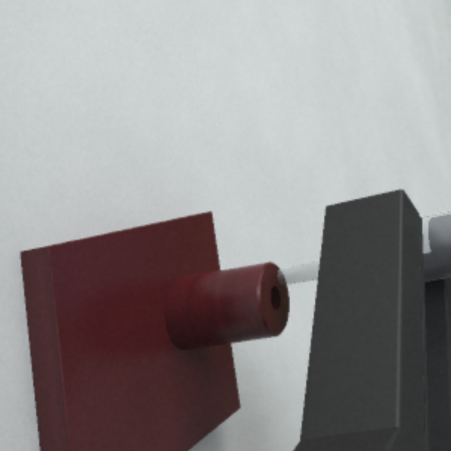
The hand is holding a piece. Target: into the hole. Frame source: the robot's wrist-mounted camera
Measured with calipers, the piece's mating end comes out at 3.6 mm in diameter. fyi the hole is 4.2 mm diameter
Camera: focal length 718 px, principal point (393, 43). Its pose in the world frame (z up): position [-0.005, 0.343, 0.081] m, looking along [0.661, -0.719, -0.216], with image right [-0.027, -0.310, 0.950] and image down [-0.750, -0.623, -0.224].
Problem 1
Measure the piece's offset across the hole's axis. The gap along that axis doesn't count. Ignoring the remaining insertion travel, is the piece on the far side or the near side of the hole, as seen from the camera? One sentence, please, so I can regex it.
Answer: It is on the far side.
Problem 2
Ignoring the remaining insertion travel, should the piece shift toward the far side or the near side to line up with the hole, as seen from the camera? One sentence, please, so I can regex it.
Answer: It should shift toward the near side.
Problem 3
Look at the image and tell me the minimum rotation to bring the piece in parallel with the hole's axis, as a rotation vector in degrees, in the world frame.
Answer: [3, 0, 0]
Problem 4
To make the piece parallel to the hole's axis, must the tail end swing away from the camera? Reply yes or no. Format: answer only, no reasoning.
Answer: Yes
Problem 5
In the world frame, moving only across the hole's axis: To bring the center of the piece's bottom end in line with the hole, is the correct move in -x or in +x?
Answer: -x
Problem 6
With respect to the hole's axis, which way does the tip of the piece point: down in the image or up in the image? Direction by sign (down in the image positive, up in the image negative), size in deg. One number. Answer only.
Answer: +2
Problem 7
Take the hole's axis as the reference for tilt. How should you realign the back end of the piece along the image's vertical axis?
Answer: Tilt it down
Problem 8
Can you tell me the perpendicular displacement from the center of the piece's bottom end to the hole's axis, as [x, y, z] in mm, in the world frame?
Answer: [-3.8, 0.2, 0.0]
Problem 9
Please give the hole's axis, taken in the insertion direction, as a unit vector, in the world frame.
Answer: [0.00, 0.00, -1.00]
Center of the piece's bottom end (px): (281, 277)
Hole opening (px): (275, 298)
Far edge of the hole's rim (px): (280, 297)
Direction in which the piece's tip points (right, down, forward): [-0.93, 0.26, 0.25]
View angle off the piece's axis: 63°
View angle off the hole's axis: 65°
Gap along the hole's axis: 0.8 mm
